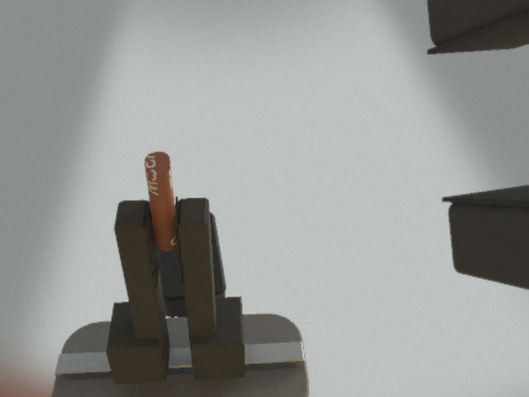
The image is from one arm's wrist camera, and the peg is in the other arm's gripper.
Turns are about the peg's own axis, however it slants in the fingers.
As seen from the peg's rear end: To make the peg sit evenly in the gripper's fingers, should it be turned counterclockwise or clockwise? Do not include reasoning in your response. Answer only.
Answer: Counterclockwise
